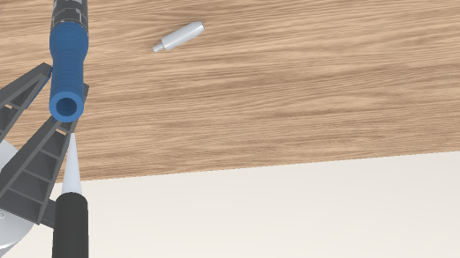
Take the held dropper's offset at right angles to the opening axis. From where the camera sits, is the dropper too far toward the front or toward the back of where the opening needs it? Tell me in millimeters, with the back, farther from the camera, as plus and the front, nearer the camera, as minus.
+3 mm
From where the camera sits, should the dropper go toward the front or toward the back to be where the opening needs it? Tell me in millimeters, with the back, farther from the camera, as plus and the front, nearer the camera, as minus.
-3 mm
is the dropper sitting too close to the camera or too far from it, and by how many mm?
too far from the camera, 3 mm
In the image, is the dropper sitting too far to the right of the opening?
Yes
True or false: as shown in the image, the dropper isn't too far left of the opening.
True
